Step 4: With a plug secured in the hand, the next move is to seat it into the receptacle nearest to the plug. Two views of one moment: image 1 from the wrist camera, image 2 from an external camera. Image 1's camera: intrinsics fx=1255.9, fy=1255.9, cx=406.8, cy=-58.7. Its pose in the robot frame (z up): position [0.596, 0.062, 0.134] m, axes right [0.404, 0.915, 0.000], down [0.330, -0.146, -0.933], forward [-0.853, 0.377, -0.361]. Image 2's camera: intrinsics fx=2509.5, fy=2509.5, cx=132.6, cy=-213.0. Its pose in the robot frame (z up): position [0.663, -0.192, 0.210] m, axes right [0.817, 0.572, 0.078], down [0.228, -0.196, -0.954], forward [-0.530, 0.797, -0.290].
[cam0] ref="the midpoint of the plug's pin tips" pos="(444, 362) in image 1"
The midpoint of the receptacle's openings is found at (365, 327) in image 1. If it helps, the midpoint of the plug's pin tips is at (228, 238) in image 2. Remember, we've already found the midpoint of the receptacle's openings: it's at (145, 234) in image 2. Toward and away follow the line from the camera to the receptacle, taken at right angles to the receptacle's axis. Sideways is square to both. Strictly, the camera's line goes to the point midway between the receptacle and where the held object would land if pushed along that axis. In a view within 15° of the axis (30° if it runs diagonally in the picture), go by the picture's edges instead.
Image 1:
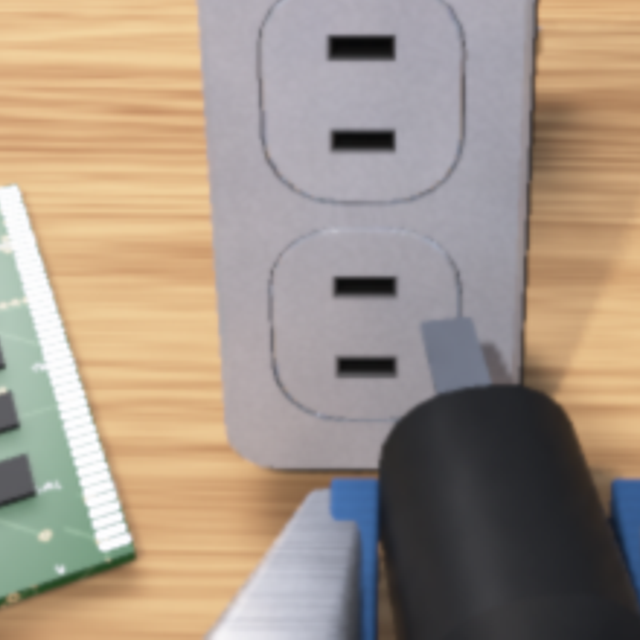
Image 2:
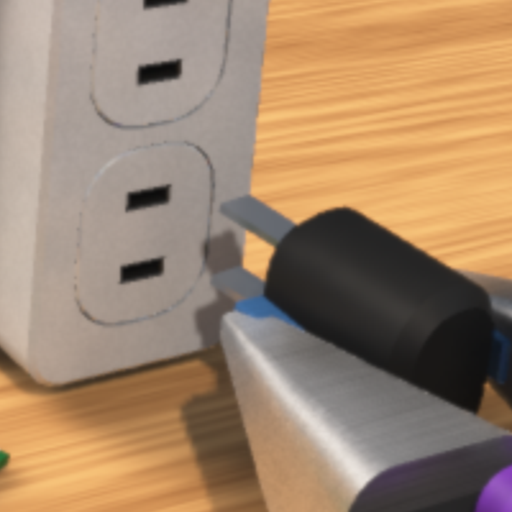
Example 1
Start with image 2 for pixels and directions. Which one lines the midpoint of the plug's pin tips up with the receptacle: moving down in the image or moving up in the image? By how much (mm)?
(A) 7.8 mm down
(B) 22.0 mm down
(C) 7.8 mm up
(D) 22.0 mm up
A

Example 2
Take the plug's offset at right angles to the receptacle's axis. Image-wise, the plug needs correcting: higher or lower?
Lower

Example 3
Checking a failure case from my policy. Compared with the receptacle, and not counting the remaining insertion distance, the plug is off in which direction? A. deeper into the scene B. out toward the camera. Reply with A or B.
A

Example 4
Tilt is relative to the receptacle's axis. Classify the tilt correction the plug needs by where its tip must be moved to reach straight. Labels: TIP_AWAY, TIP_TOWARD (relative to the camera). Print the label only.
TIP_AWAY

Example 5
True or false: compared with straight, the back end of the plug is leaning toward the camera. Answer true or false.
false
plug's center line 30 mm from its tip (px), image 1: (497, 565)
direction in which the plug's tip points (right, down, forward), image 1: [-0.15, -0.39, 0.91]
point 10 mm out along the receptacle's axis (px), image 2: (178, 262)
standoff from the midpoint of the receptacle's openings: 8.5 mm
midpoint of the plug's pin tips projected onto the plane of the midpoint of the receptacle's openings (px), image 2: (199, 215)
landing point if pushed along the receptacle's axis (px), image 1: (442, 319)

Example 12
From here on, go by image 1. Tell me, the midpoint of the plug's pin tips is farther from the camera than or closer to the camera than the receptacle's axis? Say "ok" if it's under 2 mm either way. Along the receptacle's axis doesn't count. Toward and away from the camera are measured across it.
ok

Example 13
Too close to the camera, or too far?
Too close.
